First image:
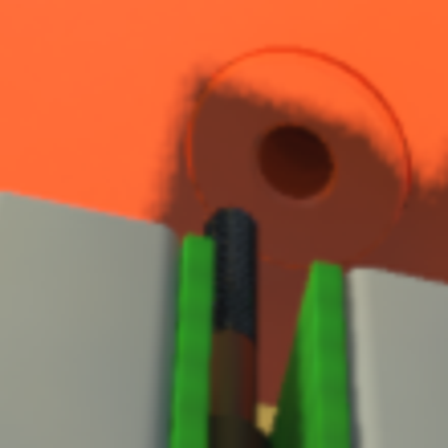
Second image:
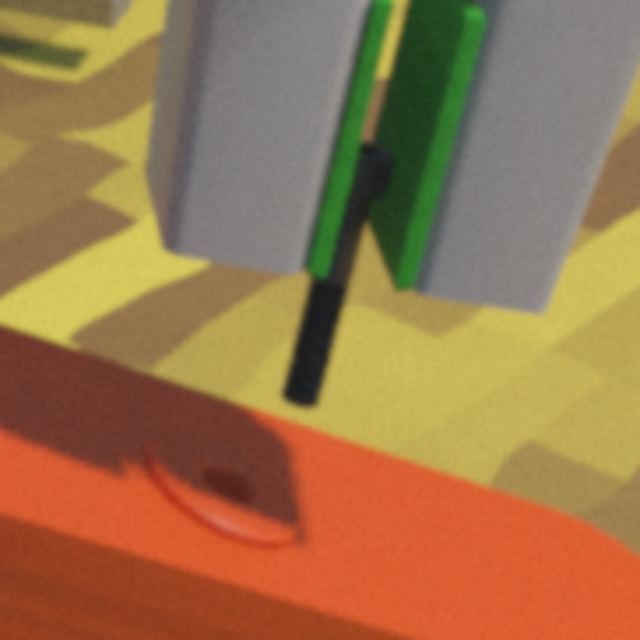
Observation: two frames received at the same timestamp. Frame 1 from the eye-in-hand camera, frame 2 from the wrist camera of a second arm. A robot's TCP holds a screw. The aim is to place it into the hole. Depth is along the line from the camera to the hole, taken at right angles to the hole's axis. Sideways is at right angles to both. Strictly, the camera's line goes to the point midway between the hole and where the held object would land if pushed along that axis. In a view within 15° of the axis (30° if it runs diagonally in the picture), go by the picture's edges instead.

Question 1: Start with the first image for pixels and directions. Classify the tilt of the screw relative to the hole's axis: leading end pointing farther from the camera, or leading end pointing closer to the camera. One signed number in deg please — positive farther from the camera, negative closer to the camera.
-1.4
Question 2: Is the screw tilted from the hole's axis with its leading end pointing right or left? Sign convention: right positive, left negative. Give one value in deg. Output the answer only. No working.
-15.5
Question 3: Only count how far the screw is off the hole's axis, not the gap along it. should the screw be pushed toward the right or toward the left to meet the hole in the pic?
toward the right
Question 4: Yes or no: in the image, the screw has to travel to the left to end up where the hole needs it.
No
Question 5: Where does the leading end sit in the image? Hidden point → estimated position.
[231, 229]
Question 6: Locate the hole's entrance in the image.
[293, 165]
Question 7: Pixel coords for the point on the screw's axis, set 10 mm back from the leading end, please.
[227, 363]
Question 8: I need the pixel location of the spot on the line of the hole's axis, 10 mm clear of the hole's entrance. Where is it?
[249, 257]
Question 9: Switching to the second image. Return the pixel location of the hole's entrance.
[228, 482]
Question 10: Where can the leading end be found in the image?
[299, 400]
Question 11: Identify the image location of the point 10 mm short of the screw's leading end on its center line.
[332, 270]
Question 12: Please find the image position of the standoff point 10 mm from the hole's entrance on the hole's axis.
[294, 370]
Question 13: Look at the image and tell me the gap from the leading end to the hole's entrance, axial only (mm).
8.0
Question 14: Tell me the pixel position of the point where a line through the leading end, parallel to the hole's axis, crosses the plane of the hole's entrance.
[246, 489]
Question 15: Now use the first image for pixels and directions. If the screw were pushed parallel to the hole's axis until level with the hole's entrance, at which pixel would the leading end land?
[267, 156]
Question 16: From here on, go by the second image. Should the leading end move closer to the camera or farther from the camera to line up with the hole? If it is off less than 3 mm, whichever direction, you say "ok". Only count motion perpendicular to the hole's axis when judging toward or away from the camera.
ok
